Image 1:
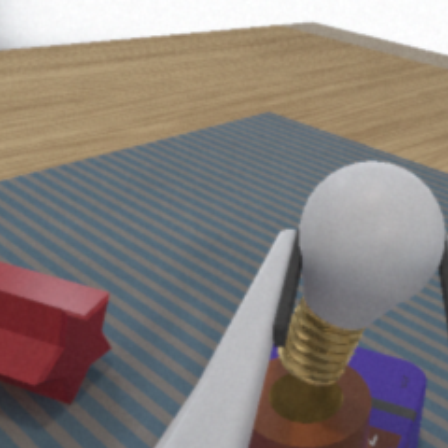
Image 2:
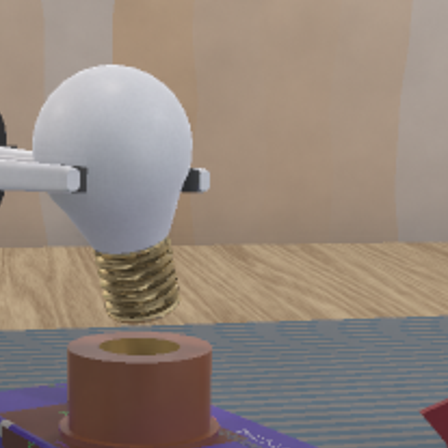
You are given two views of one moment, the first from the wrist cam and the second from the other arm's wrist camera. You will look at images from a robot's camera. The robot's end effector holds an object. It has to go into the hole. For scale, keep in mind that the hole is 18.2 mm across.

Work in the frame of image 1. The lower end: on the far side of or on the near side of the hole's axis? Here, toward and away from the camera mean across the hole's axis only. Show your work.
Image 1: lower end at (309, 362), hole at (306, 395)
Image 2: lower end at (143, 306), hole at (139, 346)
Let g be the gap along the axis, d the offset away from image 1's camera, and s the offset to the right in image 1
s ≈ 0.1 mm
In image 1 it looks 7.6 mm out along the axis: 0.75 g + 0.66 d = 7.6
In image 2 it looks 8.7 mm out along the axis: 0.98 g - 0.14 d - 0.17 s = 8.7
Solving: g = 9.1 mm, d = 1.2 mm
Answer: Far side
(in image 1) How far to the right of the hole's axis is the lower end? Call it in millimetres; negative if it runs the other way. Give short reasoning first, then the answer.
Lower end at (309, 362), hole at (306, 395)
Gap along the axis ≈ 9.1 mm
Pushed straight in, it lands at (307, 392)
Its miss has a component of 0.6 px right
Scale that way ≈ 4.1 px/mm
Offset = 0.6 / 4.1 = 0.1 mm
Answer: 0.1
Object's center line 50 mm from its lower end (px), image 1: (396, 183)
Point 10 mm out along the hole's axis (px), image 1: (308, 362)
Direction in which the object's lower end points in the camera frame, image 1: [-0.40, 0.87, 0.28]
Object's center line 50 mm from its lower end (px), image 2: (100, 84)
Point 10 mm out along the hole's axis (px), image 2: (140, 301)
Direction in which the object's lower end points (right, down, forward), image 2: [0.18, 0.84, 0.51]
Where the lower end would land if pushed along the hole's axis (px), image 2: (143, 347)
